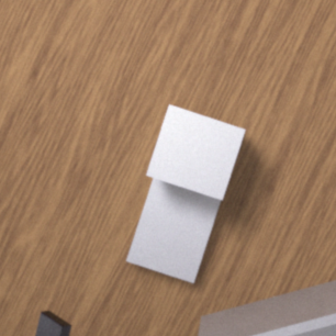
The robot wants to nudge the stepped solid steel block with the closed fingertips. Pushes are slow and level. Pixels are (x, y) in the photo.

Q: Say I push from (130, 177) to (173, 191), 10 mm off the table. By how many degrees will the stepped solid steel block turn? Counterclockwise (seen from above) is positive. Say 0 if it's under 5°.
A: 15
